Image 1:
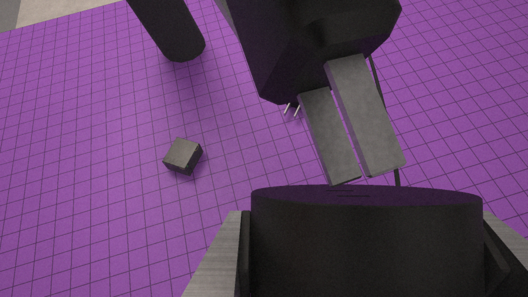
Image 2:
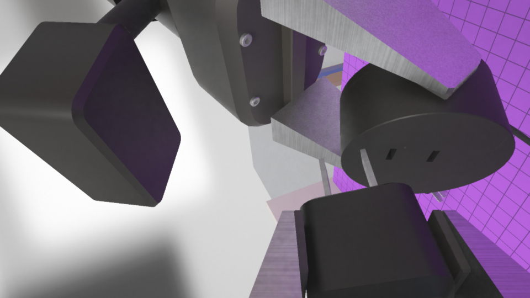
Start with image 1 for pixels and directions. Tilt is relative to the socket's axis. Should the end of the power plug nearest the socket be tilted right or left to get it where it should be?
left

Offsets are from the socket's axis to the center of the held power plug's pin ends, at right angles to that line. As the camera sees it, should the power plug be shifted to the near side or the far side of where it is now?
the far side

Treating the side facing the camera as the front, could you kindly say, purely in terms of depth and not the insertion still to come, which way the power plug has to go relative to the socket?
Toward the back

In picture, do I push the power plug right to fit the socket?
No
